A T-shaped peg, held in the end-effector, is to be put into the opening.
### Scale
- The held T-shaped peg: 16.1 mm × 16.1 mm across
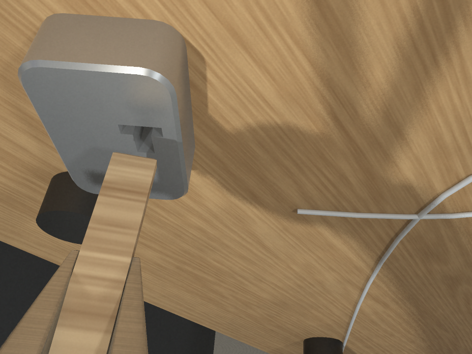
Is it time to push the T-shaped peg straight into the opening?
Not yet. Turn the T-shaped peg 7° anticlockwise, as seen from its tail end. Then push it straight in.

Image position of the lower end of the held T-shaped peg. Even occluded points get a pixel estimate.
[136, 166]

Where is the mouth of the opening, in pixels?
[143, 140]

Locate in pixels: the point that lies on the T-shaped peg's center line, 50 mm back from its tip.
[99, 292]

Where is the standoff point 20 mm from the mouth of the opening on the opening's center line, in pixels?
[132, 181]

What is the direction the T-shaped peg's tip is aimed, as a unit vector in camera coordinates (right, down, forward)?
[0.10, -0.82, 0.56]

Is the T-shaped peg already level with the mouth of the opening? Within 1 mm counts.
No

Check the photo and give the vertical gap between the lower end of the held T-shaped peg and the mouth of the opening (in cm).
1.26 cm

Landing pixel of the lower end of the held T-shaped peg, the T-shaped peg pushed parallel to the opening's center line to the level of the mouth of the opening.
[143, 140]

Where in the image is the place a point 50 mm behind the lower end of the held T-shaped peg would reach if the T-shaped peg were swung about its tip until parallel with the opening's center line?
[104, 293]

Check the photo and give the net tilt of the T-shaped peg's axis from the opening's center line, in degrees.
2°
